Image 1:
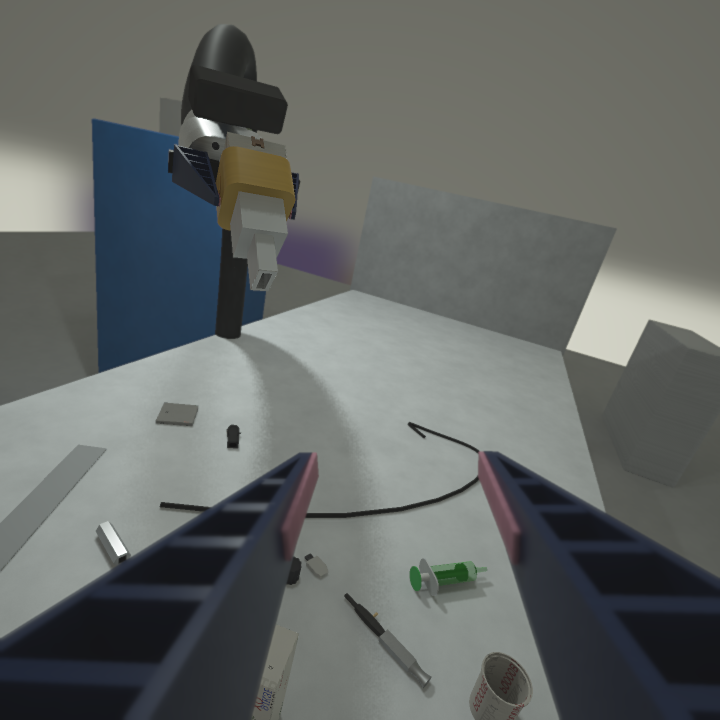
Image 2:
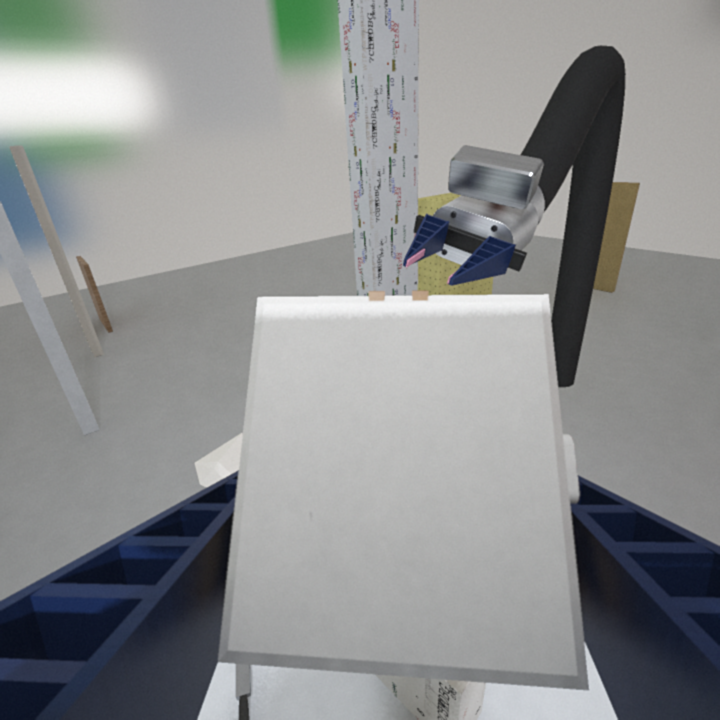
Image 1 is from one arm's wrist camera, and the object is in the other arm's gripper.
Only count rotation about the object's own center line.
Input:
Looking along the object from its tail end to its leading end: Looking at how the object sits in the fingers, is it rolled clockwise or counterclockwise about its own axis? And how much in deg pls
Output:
Clockwise, 2°
